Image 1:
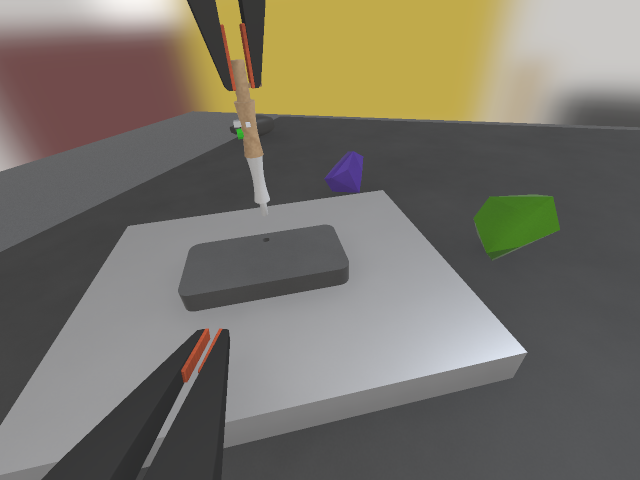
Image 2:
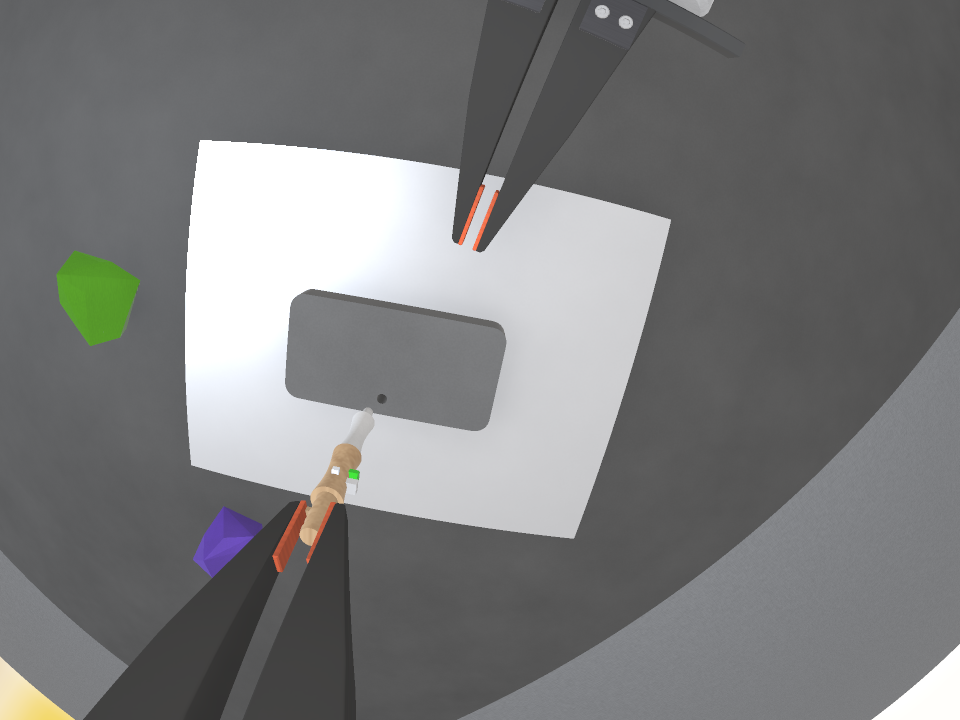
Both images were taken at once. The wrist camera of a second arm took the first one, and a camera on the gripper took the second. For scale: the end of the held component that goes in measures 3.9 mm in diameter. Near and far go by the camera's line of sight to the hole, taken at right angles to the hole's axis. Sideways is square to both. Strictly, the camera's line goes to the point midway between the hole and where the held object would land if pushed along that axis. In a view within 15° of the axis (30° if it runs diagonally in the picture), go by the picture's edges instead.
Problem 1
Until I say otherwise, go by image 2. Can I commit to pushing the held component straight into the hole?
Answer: No. Move the held component 3 mm to the right and 2 mm away from the viewer. Then guide it straight in.

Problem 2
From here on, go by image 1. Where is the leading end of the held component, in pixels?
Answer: [265, 214]

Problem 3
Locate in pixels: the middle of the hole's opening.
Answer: [266, 239]

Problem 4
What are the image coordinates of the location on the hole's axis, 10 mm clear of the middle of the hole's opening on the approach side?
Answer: [263, 226]

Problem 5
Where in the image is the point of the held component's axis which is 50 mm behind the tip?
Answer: [248, 125]

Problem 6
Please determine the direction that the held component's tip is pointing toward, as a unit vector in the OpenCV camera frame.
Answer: [0.05, 0.82, 0.57]

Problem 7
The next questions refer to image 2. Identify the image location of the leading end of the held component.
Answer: [368, 411]

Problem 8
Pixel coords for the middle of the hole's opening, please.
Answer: [381, 398]

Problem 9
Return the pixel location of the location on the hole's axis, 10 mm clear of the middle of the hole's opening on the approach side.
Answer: [377, 408]

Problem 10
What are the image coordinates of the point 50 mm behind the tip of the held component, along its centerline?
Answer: [335, 480]

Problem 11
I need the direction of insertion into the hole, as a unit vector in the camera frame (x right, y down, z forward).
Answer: [-0.01, -0.33, 0.95]

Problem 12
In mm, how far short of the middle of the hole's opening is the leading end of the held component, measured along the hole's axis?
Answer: 19 mm

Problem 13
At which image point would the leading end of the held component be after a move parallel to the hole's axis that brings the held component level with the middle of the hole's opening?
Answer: [377, 393]

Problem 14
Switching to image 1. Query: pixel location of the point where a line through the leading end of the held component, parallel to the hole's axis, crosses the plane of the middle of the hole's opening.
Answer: [269, 241]
